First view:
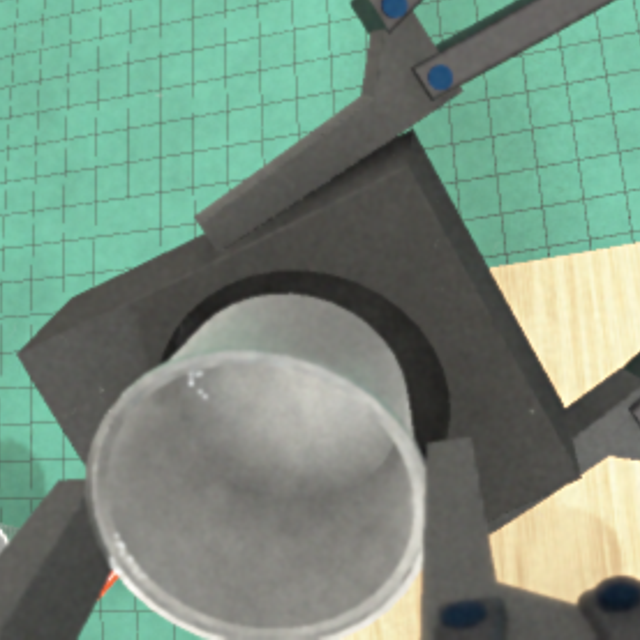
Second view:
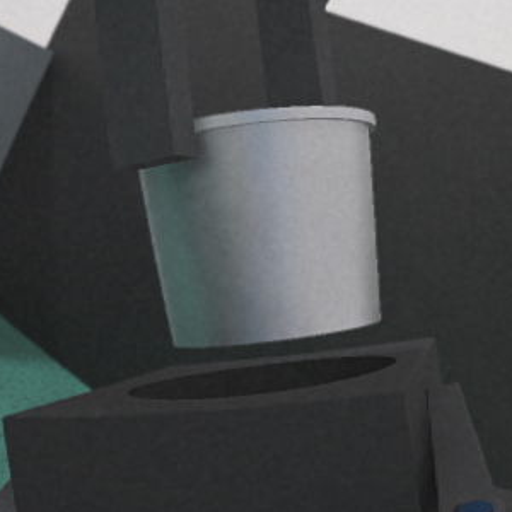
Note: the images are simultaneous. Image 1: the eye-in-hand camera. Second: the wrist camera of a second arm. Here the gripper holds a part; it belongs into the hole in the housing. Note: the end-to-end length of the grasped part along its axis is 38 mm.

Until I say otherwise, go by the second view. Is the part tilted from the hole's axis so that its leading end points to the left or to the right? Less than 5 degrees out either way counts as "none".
none

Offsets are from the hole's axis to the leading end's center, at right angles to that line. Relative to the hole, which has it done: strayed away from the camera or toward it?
toward

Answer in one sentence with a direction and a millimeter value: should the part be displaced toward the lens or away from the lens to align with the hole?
It should be displaced 3 mm away from the lens.
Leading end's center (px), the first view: (290, 403)
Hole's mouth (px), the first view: (301, 409)
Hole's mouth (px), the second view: (262, 377)
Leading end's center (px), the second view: (277, 333)
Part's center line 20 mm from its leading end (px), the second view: (263, 228)
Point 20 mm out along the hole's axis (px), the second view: (248, 273)
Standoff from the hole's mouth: 8 mm
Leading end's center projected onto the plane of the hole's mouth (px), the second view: (283, 375)
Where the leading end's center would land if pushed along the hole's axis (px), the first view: (295, 384)

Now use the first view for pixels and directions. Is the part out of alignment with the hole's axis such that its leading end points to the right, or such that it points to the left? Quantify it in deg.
0 degrees
